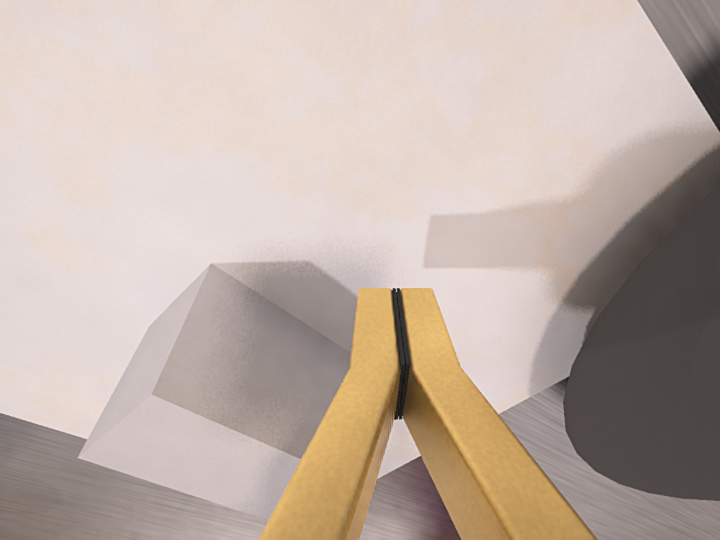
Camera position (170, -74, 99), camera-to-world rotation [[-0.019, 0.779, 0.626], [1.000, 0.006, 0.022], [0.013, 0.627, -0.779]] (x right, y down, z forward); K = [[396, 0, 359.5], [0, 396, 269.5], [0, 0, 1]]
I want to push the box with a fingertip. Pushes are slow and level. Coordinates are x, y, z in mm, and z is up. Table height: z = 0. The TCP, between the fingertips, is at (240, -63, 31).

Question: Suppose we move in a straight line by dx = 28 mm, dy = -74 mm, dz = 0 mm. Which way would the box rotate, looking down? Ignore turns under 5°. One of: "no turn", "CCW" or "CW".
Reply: CCW

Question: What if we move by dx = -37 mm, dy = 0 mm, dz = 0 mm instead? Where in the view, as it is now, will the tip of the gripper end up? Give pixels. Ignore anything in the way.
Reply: (407, 177)

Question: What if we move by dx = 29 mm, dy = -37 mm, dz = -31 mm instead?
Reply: (273, 311)
